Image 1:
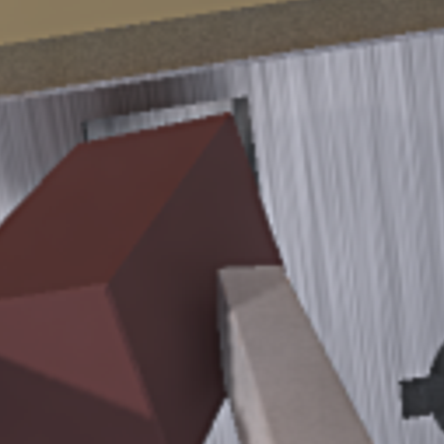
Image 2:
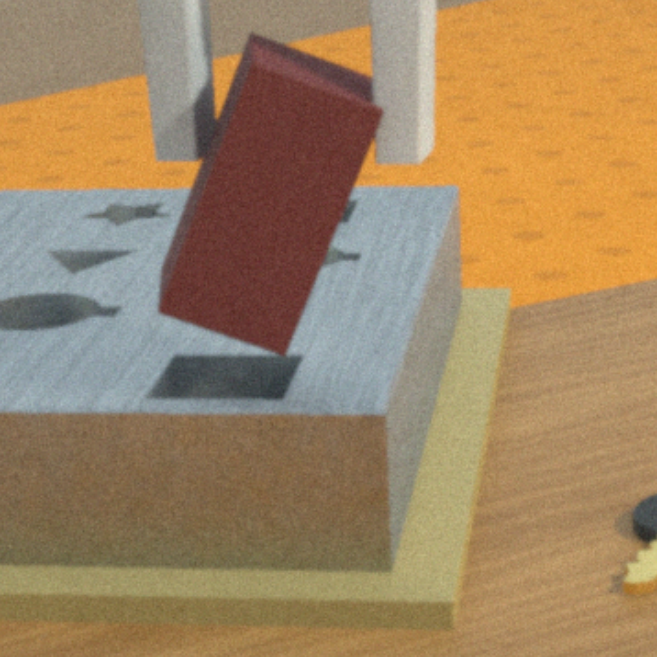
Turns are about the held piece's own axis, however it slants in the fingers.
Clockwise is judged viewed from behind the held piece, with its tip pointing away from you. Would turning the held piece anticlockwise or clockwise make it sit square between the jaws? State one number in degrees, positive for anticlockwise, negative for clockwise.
-18
